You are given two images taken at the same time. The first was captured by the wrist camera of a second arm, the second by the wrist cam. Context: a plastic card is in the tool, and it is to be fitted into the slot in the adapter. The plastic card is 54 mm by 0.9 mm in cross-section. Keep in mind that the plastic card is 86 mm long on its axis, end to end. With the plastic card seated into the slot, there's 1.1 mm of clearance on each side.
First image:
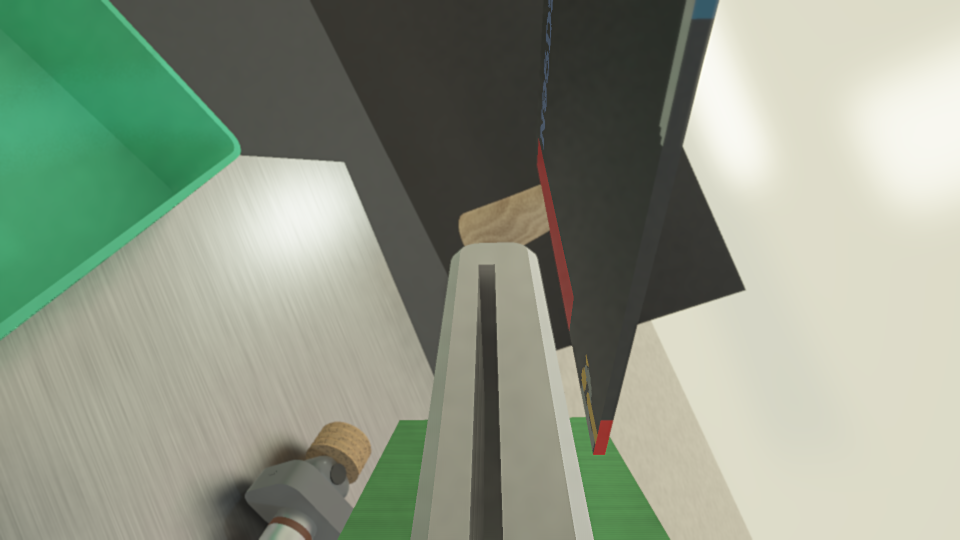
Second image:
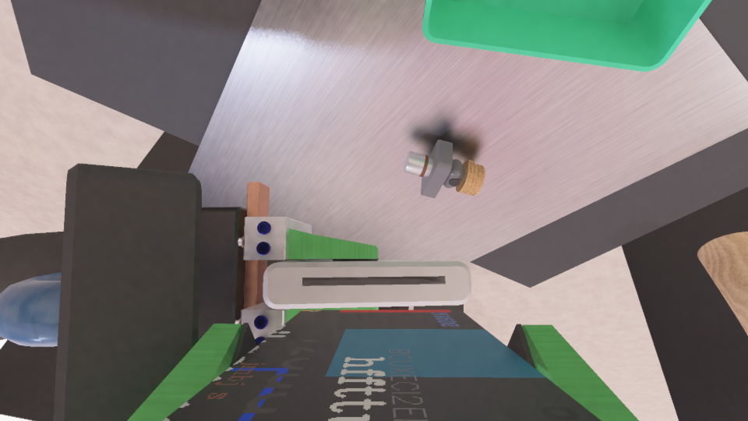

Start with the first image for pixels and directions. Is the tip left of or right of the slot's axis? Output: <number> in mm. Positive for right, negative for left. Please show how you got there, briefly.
Tip at [557, 250], slot at [486, 357]
Gap along the axis ≈ 16.6 mm
Pushed straight in, it lands at [552, 359]
Its miss has a component of 65.8 px right
Scale that way ≈ 7.27 px/mm
Offset = 65.8 / 7.27 = 9.1 mm
Final answer: 9.1
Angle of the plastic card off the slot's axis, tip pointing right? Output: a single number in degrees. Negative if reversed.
-2
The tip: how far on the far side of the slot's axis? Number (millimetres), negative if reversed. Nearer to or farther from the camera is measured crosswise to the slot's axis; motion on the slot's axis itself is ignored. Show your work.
Tip at [557, 250], slot at [486, 357]
Gap along the axis ≈ 16.6 mm
Pushed straight in, it lands at [552, 359]
Its miss has a component of 0.7 px toward the camera
Scale that way ≈ 4.61 px/mm
Offset = 0.7 / 4.61 = 0.2 mm
Final answer: -0.2
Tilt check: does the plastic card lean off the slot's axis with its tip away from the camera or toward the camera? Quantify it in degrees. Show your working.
If it were straight, the plastic card would be seen about 64° from end-on
It's seen about 55° from end-on
Its back end leans 64 - 55 = 9° toward the camera, so its tip points away from the camera
Final answer: away, 9°
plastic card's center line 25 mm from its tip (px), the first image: [579, 21]
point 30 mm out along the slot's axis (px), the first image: [478, 140]
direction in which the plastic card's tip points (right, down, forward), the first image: [0.02, 0.79, 0.61]
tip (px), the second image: [381, 311]
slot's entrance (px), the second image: [375, 280]
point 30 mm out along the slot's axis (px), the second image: [390, 287]
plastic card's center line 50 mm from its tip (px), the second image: [381, 351]
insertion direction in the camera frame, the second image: [-0.15, 0.12, 0.98]
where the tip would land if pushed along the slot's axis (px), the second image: [374, 304]
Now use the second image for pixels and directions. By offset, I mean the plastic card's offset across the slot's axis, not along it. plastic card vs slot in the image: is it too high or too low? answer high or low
low
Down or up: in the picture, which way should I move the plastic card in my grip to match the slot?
up
